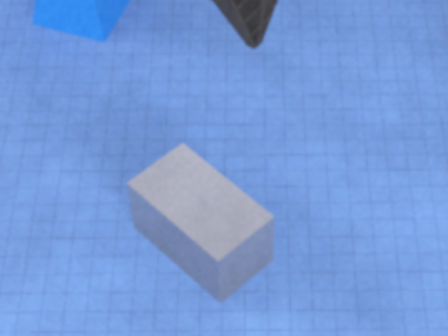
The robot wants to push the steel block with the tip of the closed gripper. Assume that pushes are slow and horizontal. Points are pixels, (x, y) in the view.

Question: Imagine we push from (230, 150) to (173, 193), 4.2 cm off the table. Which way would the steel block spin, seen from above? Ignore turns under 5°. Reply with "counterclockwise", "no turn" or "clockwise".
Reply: counterclockwise
